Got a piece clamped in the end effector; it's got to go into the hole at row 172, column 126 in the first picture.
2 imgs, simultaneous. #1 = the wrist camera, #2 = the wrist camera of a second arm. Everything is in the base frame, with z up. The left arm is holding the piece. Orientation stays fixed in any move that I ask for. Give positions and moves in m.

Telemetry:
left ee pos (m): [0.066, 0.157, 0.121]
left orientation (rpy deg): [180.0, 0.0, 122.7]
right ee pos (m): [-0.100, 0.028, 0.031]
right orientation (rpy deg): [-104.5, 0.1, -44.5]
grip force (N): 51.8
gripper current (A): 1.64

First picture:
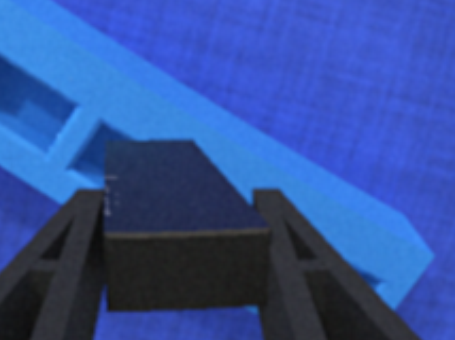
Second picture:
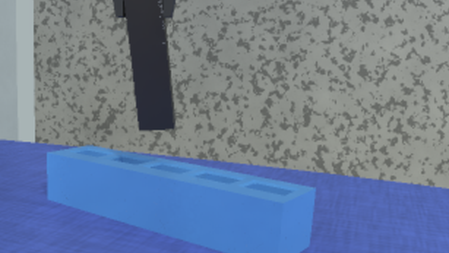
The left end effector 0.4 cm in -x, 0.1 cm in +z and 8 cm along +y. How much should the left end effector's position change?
[-0.004, 0.080, 0.001]
